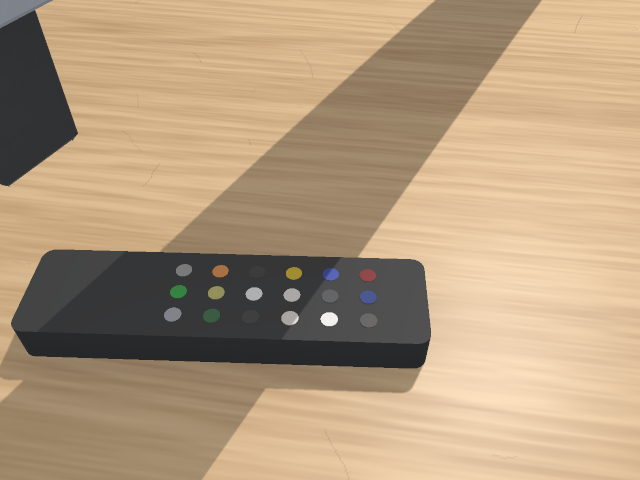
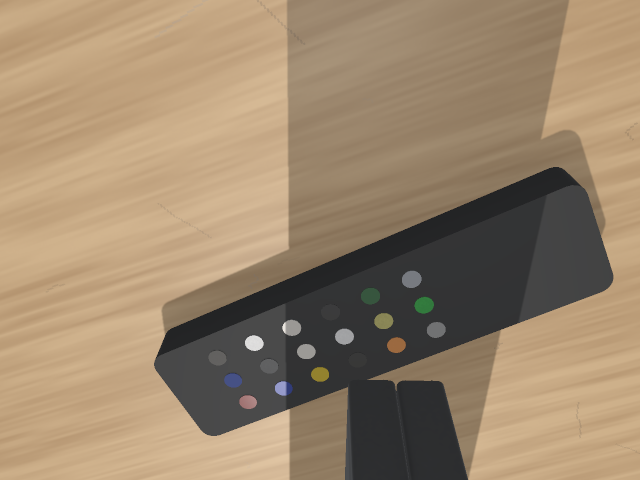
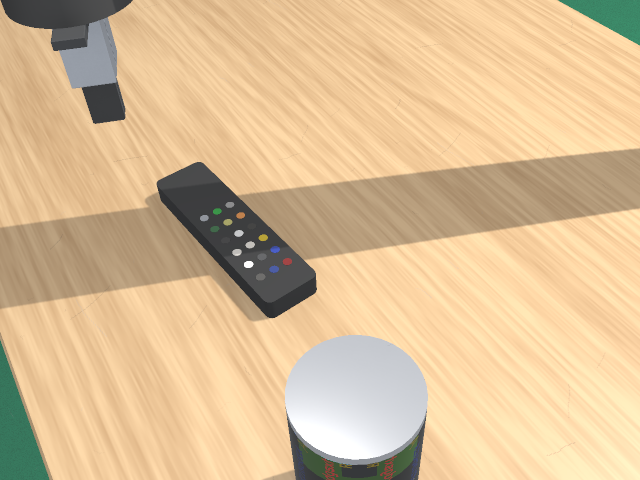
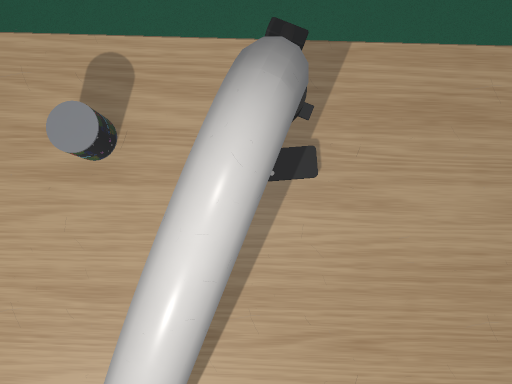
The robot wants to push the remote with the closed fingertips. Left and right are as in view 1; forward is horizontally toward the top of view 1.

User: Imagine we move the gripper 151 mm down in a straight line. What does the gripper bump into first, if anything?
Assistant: The table
